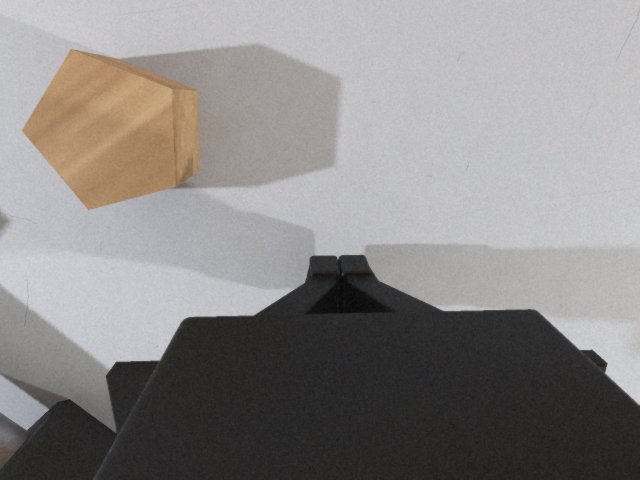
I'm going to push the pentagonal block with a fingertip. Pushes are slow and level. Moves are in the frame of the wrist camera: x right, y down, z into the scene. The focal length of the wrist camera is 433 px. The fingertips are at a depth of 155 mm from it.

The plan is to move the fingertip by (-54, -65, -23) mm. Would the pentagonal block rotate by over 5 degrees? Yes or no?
Yes
